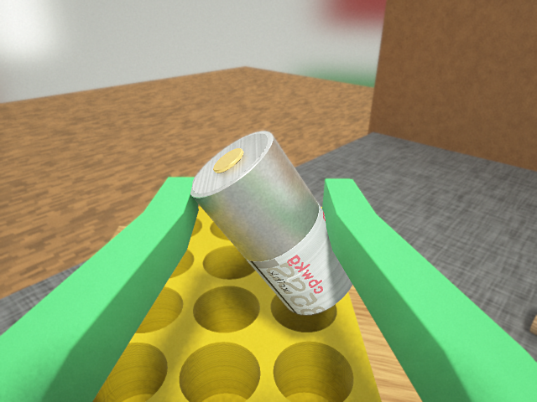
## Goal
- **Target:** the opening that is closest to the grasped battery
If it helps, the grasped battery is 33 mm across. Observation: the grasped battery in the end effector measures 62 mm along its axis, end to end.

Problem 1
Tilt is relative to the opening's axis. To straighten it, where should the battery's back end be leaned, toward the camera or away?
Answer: It should be leaned away from the camera.

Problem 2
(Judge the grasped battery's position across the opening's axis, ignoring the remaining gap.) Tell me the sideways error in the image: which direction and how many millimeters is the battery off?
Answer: Left, 1 mm

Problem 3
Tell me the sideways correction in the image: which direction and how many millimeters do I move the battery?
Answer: Right, 1 mm

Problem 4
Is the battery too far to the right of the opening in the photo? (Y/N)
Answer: N

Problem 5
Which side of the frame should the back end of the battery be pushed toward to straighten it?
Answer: Right

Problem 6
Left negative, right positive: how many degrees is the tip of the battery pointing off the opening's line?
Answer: 32°

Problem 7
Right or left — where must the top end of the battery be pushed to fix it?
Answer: It must be pushed to the right.

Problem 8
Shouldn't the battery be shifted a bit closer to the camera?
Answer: Yes

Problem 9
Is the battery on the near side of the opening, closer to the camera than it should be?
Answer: No
